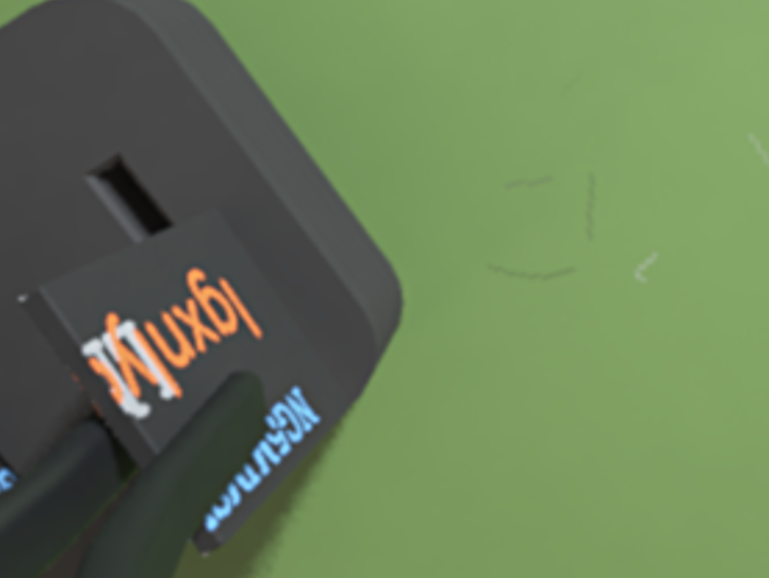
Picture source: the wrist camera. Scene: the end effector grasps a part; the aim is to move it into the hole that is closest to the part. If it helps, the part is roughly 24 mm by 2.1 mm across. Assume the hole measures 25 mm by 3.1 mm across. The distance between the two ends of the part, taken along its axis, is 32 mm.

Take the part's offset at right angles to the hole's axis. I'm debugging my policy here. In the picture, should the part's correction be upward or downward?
Upward
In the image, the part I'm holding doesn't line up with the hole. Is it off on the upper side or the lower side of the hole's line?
lower
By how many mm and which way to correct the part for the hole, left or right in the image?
9.4 mm left
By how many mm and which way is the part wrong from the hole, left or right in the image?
9.4 mm right
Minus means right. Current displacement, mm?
-9.4 mm
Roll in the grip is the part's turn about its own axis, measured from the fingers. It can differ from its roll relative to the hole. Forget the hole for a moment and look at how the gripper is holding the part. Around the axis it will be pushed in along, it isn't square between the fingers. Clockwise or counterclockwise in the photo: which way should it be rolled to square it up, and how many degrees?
clockwise, 29 degrees
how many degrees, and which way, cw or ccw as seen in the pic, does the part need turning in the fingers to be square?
29° cw
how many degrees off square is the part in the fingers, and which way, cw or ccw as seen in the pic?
29° ccw
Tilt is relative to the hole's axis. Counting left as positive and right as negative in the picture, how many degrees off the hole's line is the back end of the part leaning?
7°
